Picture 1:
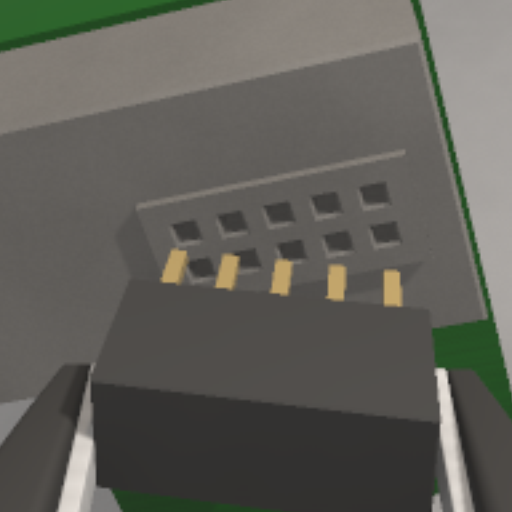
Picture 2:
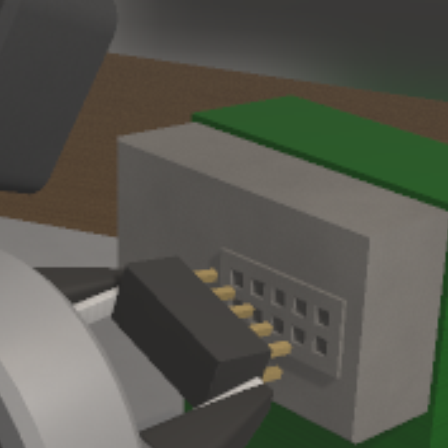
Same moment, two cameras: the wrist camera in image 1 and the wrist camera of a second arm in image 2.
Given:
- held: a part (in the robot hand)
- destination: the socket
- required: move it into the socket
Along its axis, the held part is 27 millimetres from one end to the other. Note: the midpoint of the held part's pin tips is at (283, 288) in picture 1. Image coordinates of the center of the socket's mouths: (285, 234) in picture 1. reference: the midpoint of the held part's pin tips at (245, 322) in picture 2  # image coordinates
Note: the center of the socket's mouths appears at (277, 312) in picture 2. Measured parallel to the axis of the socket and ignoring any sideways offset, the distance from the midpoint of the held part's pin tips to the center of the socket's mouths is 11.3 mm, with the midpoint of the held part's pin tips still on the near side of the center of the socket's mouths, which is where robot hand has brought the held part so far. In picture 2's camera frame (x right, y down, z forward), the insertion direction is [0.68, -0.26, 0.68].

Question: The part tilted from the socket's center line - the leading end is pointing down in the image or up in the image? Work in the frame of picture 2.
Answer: down
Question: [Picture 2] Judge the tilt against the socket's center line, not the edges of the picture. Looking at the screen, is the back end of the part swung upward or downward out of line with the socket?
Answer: upward
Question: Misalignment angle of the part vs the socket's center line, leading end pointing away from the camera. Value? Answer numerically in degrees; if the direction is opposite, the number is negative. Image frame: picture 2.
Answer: 0
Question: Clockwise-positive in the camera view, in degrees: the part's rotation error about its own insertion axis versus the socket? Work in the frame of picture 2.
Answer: 16°
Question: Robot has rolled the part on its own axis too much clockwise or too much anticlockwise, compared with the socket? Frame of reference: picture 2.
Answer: clockwise
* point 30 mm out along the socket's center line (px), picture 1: (279, 404)
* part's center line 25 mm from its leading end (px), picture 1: (261, 442)
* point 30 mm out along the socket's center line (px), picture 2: (191, 341)
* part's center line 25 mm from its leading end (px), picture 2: (168, 338)
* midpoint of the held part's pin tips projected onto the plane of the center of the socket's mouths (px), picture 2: (277, 312)
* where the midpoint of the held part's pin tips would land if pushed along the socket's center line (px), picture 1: (284, 234)
